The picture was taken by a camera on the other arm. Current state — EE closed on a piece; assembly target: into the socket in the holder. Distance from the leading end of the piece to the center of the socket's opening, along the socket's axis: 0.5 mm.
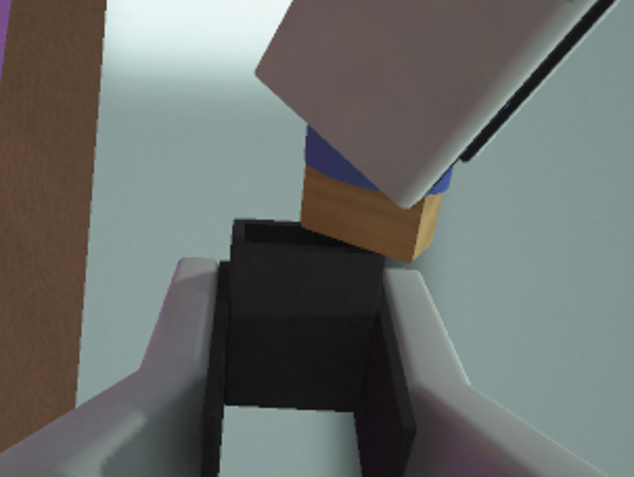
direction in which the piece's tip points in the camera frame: [-0.06, 0.86, 0.50]
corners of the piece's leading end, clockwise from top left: (302, 227), (323, 214), (427, 247), (409, 263)

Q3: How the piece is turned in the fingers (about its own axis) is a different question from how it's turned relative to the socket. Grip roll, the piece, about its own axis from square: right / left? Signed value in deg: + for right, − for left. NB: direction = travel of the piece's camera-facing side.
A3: -3
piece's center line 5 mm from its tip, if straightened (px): (368, 199)
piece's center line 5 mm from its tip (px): (369, 200)
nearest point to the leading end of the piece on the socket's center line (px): (307, 232)

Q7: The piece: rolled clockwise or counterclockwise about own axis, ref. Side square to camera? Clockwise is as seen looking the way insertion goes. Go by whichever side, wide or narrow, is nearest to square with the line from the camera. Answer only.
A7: clockwise

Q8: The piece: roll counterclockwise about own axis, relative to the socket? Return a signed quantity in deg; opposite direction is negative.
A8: -34

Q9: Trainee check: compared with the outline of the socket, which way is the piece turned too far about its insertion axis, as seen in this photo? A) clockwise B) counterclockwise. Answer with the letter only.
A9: A
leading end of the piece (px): (363, 237)

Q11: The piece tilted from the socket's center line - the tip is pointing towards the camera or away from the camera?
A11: away

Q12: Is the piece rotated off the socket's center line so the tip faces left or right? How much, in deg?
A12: left, 1°
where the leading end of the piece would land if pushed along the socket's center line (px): (363, 240)
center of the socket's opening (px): (307, 235)
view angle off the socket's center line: 67°
